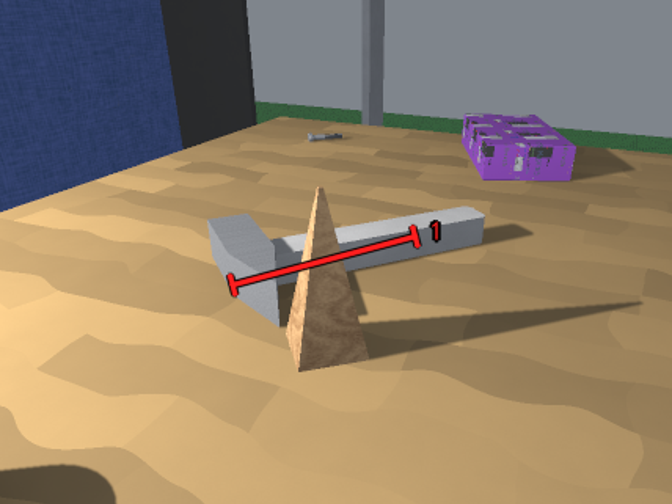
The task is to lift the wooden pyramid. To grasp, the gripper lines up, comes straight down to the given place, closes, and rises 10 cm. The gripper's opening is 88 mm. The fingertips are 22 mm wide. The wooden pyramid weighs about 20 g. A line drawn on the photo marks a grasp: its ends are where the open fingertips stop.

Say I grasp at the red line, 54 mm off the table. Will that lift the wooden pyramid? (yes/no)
no
